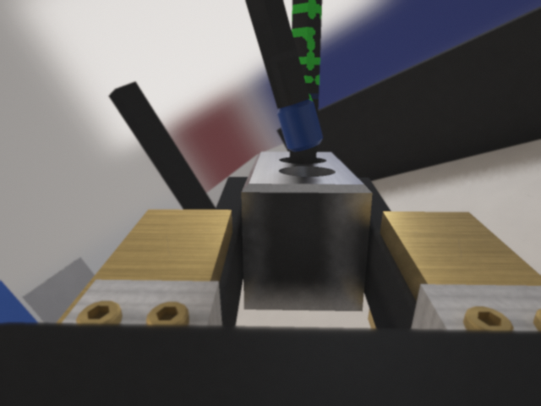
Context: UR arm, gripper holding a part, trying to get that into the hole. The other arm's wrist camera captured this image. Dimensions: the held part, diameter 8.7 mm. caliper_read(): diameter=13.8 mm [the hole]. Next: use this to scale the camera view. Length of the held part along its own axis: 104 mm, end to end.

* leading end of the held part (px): (306, 146)
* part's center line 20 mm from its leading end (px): (281, 59)
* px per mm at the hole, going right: 4.1
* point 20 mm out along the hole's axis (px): (309, 84)
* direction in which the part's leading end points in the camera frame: [0.30, 0.91, 0.29]
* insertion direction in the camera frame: [0.00, 0.96, 0.28]
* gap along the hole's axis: 5.9 mm
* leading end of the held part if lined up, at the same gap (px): (307, 146)
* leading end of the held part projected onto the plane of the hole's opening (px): (305, 171)
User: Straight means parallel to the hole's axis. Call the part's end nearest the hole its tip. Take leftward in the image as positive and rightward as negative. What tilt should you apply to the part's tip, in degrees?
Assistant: 17.3°
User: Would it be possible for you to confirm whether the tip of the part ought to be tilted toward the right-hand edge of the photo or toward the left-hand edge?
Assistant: It ought to be tilted toward the left-hand edge.
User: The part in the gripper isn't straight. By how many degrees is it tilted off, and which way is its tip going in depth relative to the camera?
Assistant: 3.7°, tip away from the camera
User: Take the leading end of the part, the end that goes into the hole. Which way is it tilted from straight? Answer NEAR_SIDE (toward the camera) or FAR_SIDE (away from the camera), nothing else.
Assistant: FAR_SIDE
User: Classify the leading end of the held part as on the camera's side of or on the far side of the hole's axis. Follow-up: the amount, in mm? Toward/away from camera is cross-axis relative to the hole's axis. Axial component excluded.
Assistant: 0.7 mm to the camera's side
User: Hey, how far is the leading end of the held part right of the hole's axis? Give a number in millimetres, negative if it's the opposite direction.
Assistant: -0.4
